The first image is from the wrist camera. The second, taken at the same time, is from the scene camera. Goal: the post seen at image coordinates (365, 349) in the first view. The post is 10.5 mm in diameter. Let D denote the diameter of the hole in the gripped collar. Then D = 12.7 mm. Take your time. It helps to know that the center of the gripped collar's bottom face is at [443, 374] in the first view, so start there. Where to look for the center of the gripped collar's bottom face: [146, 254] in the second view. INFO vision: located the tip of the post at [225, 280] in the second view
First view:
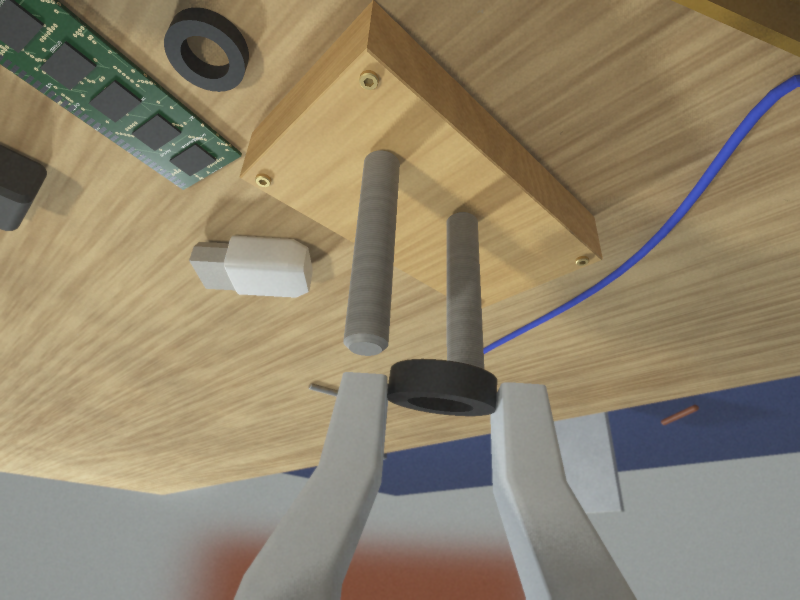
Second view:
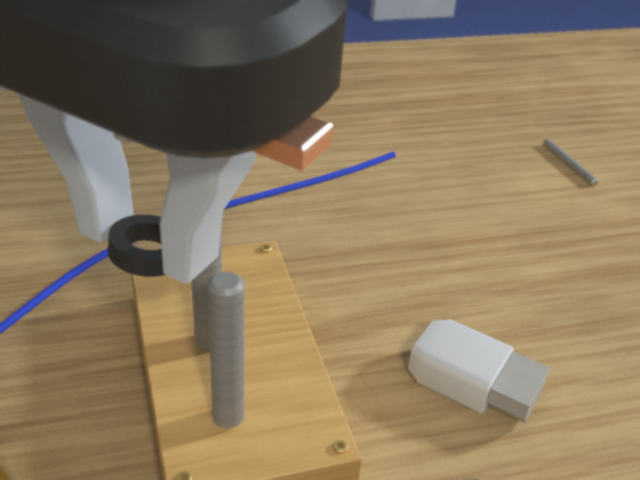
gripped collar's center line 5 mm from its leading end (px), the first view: [440, 399]
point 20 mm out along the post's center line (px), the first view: [357, 436]
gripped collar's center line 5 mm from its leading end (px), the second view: [148, 239]
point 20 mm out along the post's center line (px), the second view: [224, 224]
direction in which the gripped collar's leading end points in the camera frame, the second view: [-0.20, 0.82, 0.54]
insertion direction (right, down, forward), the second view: [-0.06, 0.79, 0.61]
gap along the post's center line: 10.4 mm
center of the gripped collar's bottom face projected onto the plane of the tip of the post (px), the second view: [149, 282]
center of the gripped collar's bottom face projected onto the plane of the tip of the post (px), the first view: [443, 327]
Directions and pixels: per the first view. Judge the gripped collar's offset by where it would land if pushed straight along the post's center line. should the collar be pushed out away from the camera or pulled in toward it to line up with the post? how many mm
pushed out away from the camera, 13.0 mm
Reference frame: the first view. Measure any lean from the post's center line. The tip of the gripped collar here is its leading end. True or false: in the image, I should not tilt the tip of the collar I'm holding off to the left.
False
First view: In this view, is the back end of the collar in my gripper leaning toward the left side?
Yes
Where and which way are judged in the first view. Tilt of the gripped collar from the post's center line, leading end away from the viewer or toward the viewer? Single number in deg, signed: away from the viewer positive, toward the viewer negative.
-8
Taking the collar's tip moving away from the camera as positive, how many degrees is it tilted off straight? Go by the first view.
-8°
